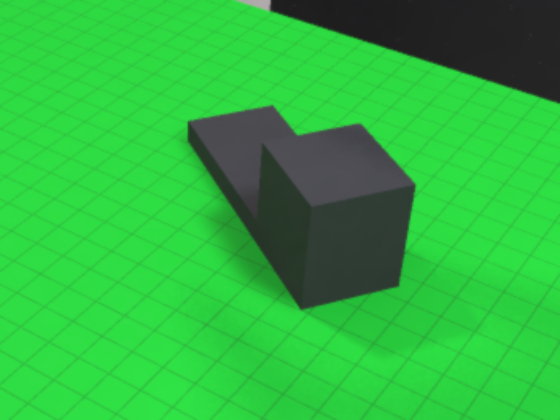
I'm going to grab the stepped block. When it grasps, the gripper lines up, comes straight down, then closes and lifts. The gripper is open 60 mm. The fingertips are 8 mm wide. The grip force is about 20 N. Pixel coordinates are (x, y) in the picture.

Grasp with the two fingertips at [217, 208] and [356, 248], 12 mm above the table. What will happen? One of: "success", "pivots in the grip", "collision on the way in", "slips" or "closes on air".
collision on the way in
